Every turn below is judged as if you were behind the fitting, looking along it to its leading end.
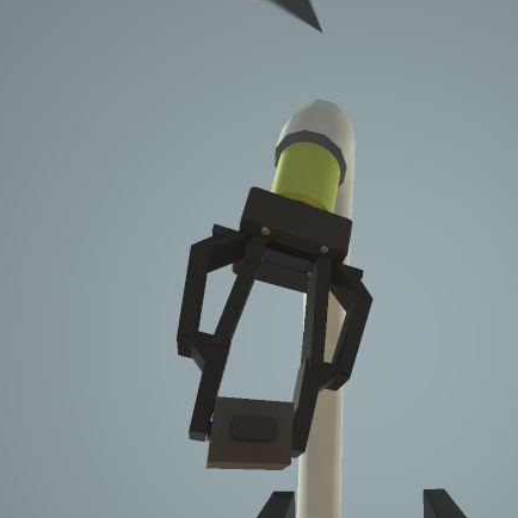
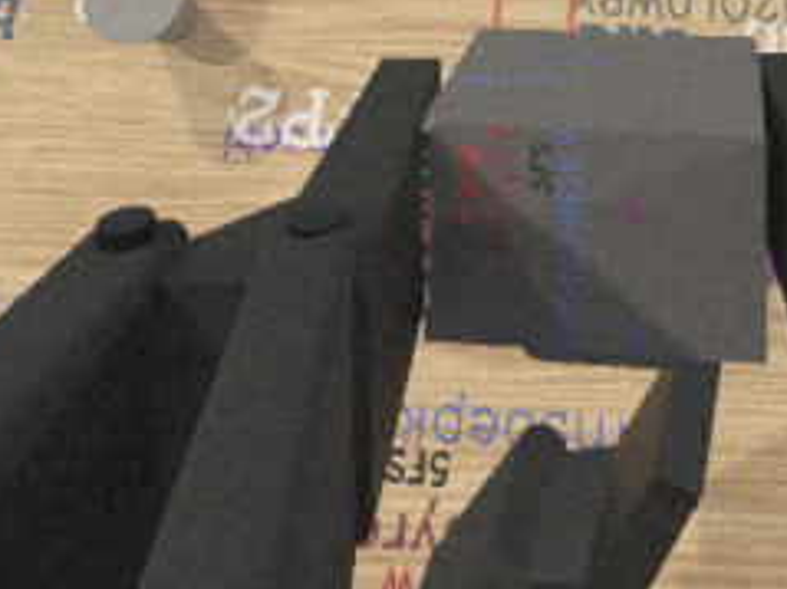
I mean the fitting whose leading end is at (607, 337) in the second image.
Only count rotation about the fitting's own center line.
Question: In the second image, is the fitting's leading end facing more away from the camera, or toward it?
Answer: Away
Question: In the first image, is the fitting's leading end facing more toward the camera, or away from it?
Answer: Toward
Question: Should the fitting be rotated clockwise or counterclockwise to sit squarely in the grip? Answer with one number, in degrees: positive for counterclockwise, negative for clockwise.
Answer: 8
